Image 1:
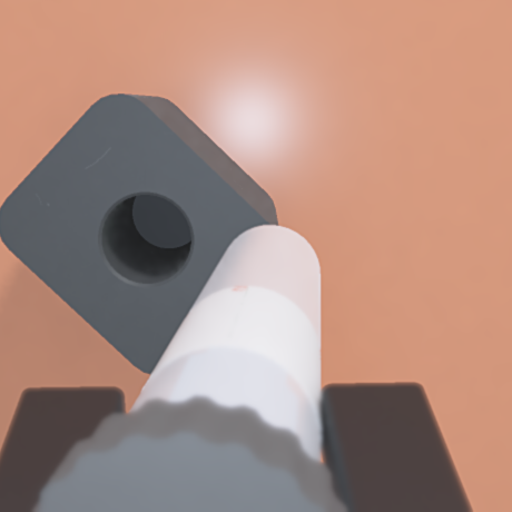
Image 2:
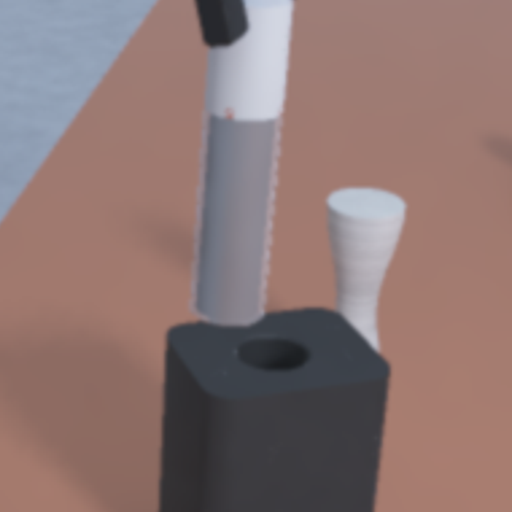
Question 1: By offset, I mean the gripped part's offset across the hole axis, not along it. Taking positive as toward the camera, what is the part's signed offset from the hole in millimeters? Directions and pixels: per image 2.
+28.2 mm

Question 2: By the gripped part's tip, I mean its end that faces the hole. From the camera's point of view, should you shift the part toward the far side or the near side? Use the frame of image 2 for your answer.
The far side

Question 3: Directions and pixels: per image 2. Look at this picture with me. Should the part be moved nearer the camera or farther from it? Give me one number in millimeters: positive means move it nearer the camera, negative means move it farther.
-28.2 mm

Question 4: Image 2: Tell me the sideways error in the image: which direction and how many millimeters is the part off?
Left, 15.2 mm

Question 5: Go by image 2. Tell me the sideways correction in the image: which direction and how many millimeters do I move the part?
Right, 15.2 mm

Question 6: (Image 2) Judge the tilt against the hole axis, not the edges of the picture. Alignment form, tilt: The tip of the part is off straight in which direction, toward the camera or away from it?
The tip is off straight by 4° toward the camera.

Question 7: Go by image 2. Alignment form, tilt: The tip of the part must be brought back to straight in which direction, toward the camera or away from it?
The tip must be brought back 4° away from the camera.

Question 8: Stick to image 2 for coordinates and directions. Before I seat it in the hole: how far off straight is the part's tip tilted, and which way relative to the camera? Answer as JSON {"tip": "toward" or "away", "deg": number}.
{"tip": "toward", "deg": 4}
